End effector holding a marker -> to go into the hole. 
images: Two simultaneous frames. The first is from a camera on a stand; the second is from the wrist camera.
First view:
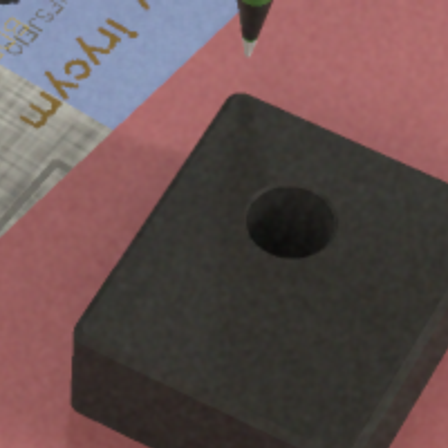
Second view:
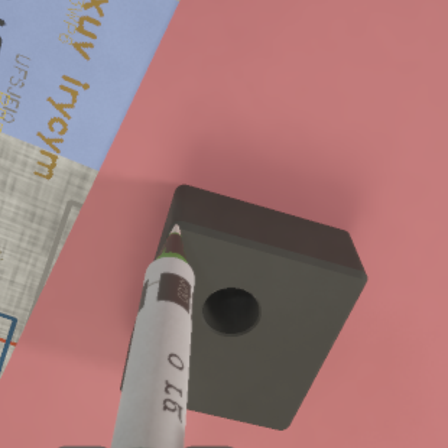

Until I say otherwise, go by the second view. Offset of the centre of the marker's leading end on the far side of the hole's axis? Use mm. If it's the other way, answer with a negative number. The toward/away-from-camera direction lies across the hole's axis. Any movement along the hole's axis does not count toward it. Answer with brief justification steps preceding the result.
The second view: leading end at (176,226), hole at (231,312)
The first view: leading end at (247,55), hole at (290,220)
Let g be the gap along the axis, d the offset away from the second view's camera, and s the offset to the right in the second view
s ≈ -17.2 mm
In the second view it looks -24.6 mm out along the axis: 0.59 g + 0.8 d + 0.06 s = -24.6
In the first view it looks 33.5 mm out along the axis: 0.58 g - 0.81 d - 0.06 s = 33.5
Solving: g = 7.3 mm, d = -34.9 mm
Final answer: -34.9
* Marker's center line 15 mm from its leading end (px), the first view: (253,10)
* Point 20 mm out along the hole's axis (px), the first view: (299,163)
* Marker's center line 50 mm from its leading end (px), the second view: (161,338)
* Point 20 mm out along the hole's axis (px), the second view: (232,353)
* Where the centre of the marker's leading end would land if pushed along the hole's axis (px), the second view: (178,214)
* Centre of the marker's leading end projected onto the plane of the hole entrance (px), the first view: (245,76)
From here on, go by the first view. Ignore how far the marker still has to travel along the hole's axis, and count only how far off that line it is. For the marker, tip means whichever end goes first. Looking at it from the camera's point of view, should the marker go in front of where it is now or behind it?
front
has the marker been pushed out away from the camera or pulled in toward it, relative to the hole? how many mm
pushed out away from the camera, 36.2 mm
